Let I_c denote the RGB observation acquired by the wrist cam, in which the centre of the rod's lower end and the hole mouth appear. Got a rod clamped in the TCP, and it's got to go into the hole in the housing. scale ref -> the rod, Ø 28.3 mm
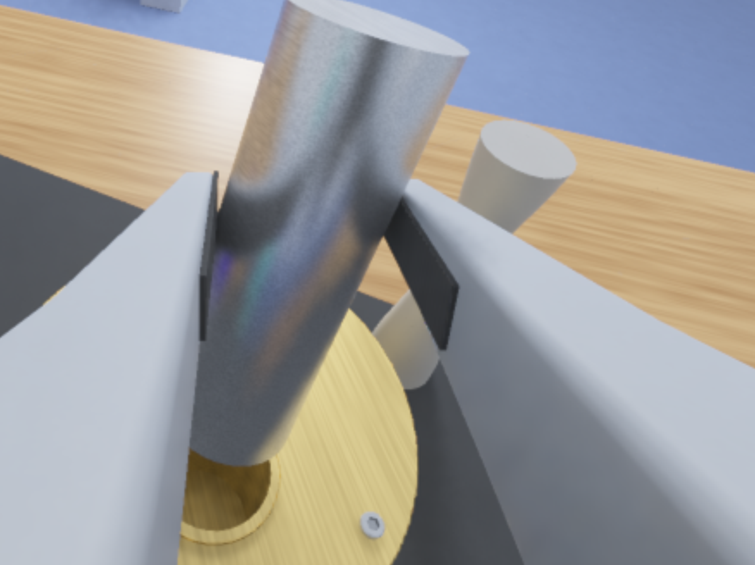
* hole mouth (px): (212, 466)
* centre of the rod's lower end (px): (226, 407)
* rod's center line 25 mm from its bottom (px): (260, 319)
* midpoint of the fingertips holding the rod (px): (298, 197)
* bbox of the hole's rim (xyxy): [153, 410, 271, 530]
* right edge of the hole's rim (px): (269, 485)
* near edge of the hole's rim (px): (195, 527)
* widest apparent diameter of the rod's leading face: 133 px
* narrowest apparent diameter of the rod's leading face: 99 px
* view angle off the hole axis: 24°
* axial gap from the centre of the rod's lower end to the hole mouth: 27 mm
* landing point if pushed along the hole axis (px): (211, 461)
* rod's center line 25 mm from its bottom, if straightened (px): (245, 342)
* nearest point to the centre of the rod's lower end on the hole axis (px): (228, 412)

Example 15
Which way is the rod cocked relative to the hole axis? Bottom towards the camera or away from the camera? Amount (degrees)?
16° towards

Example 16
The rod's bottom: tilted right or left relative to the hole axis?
left

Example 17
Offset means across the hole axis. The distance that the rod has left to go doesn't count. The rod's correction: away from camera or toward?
Toward the camera.

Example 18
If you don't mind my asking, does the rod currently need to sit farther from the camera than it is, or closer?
closer
